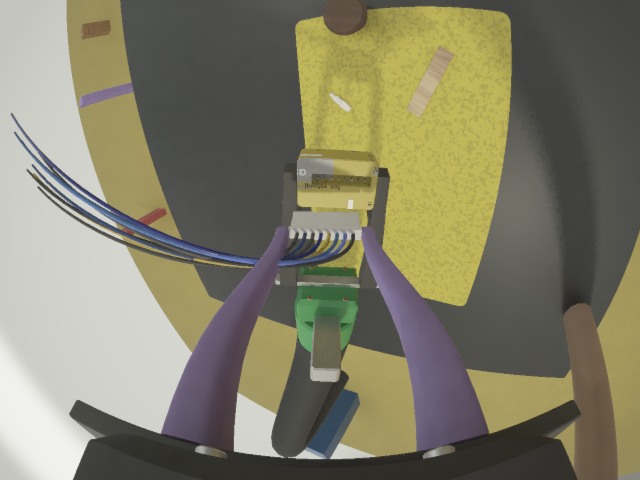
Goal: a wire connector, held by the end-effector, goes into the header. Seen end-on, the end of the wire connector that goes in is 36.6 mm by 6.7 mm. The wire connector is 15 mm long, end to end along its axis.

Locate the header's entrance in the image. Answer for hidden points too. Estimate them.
(341, 180)
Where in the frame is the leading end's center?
(326, 216)
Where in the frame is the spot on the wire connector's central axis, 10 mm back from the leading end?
(325, 228)
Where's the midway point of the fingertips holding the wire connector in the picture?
(325, 230)
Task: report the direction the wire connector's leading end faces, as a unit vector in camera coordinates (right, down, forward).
[0.04, -0.68, 0.73]
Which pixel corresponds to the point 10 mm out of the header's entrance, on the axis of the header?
(342, 186)
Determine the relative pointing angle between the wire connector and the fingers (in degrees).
17
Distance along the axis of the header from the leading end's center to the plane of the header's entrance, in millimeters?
21.4 mm
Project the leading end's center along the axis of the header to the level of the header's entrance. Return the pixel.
(326, 199)
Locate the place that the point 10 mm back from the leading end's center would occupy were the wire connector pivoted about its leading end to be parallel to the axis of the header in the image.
(325, 225)
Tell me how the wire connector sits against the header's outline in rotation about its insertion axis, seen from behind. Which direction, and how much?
Counterclockwise, 2 degrees
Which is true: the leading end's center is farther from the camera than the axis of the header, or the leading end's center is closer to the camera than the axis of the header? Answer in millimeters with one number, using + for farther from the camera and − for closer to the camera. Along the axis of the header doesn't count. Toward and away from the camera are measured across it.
+12.8
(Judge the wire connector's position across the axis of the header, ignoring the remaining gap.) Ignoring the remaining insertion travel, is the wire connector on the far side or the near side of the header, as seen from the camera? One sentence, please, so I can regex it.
It is on the far side.
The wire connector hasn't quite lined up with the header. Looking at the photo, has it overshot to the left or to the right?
It has overshot to the left.
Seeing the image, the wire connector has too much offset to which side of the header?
The left
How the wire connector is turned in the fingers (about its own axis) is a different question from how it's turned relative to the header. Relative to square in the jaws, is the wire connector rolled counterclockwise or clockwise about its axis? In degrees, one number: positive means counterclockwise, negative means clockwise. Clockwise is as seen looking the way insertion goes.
0
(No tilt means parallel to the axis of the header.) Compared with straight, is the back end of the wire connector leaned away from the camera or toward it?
Away from the camera
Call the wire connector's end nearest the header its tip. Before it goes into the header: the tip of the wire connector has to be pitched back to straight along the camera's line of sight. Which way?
Away from the lens
